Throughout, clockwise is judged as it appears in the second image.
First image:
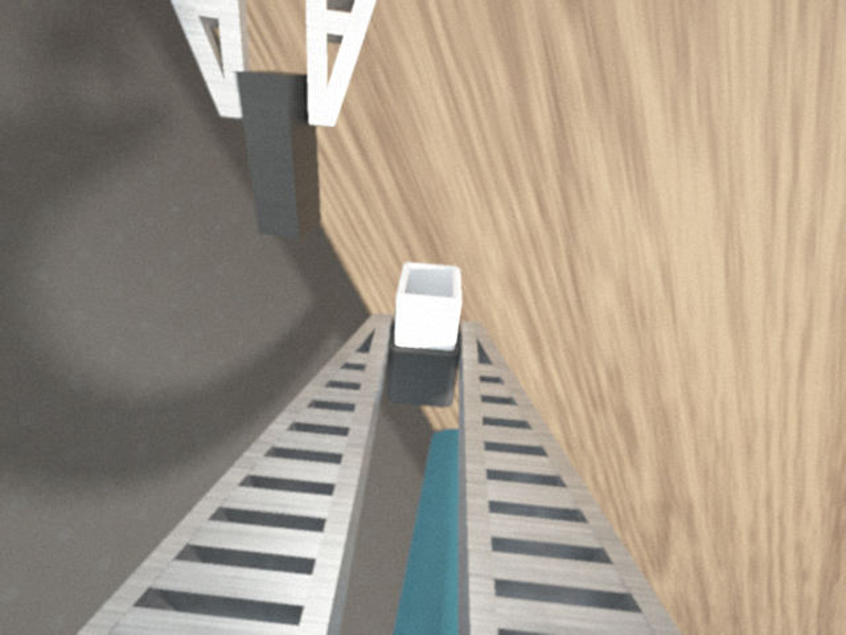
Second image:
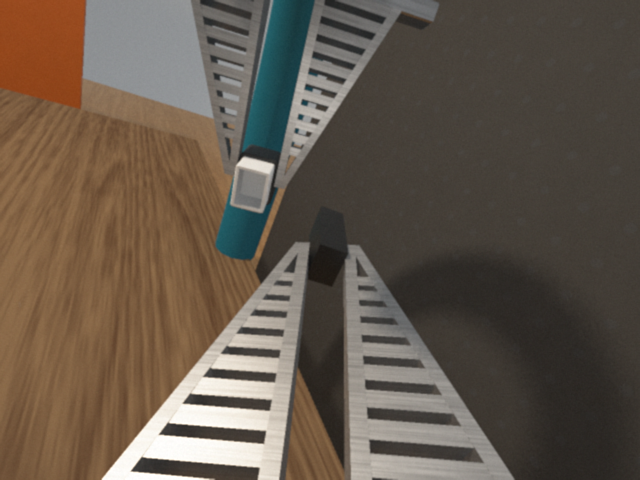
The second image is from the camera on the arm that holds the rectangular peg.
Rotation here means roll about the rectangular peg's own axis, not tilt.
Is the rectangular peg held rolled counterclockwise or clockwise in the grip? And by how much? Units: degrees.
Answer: 19 degrees clockwise
